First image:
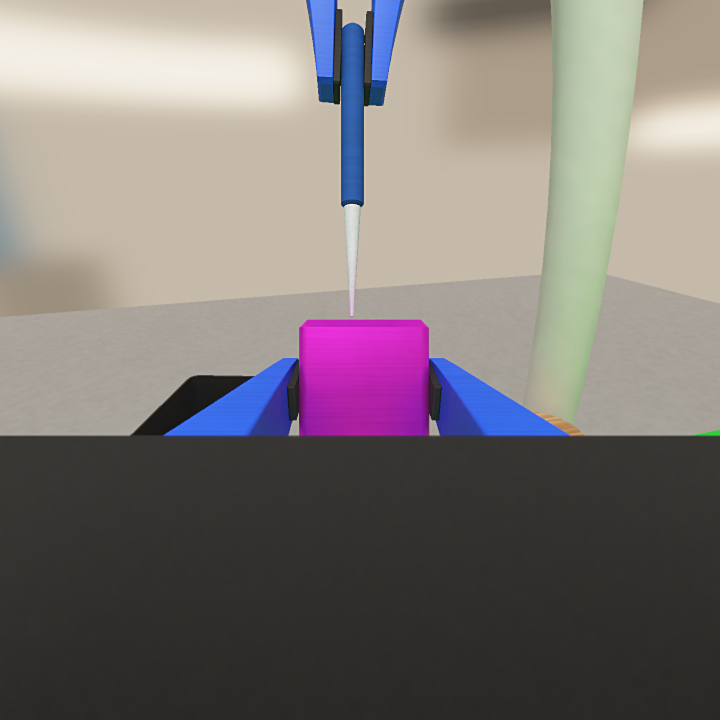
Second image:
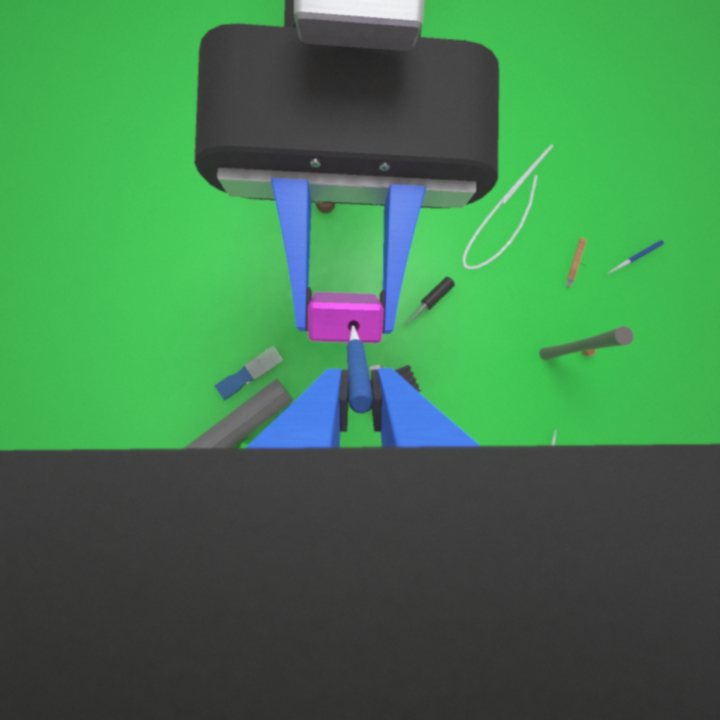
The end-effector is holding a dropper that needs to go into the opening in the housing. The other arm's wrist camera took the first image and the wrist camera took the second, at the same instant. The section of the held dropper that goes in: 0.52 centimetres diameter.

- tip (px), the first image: (351,316)
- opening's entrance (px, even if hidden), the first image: (350,322)
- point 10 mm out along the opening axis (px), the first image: (350,290)
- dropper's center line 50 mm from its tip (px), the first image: (352,152)
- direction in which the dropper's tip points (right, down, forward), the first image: [0.00, 1.00, 0.00]
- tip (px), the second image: (353,327)
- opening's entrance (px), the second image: (353,326)
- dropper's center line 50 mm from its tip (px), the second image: (356,359)
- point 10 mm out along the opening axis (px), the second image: (354,331)
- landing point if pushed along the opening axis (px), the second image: (353,326)
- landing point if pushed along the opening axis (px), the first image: (351,322)
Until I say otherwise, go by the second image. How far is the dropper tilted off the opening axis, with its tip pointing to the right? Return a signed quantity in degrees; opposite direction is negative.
0.2
